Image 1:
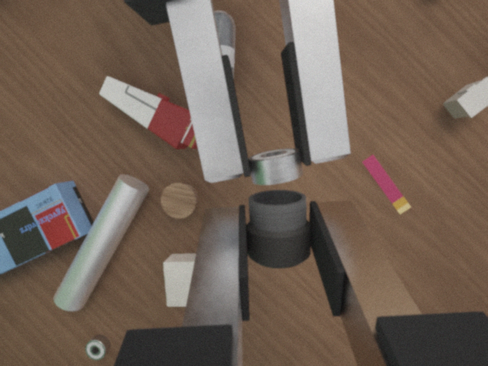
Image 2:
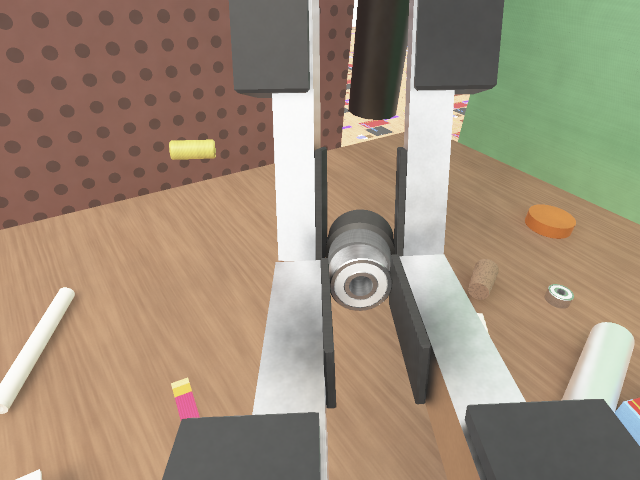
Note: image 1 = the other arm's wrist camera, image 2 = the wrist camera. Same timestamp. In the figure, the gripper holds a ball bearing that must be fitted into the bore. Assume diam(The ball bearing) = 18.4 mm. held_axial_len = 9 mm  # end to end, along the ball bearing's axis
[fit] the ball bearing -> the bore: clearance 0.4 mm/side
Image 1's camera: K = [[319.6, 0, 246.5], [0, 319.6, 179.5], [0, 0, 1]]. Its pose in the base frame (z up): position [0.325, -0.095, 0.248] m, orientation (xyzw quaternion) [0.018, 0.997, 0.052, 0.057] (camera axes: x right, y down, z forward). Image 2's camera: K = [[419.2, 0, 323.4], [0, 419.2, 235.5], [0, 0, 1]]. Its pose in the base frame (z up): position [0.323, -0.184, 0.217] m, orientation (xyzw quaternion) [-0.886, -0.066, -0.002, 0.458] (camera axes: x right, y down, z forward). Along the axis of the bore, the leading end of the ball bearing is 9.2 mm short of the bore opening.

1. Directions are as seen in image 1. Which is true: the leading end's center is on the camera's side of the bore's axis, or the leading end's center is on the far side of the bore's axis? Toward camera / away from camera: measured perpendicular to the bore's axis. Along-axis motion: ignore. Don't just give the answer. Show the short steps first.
Image 1: leading end at [277, 177], bore at [277, 197]
Image 2: leading end at [358, 270], bore at [358, 270]
Let g be the gap along the axis, d the offset away from image 1's camera, and s the offset to the right in image 1
s ≈ 0.4 mm
In image 1 it looks 7.1 mm out along the axis: 0.96 g + 0.28 d = 7.1
In image 2 it looks -0.1 mm out along the axis: 0.54 g + 0.84 d - 0.04 s = -0.1
Solving: g = 9.1 mm, d = -6.0 mm
So: camera's side
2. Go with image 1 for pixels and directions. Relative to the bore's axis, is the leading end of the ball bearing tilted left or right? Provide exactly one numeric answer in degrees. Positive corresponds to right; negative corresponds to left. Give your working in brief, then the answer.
Leading end at [277, 177]
10 mm back along its center line: [272, 149]
If it were straight, that would be at [276, 149]
The difference has a component of 3.7 px left
At about 2.87 px/mm, that's 3.7 / 2.87 = 1.3 mm
Its tail end leans asin(1.3 / 10) = 7° that way, so its leading end points right
So: 7
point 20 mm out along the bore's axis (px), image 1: [275, 145]
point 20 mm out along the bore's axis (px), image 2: [356, 307]
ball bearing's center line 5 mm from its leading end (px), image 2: [359, 279]
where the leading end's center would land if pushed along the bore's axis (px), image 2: [359, 255]
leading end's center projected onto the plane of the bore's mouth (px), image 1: [278, 201]
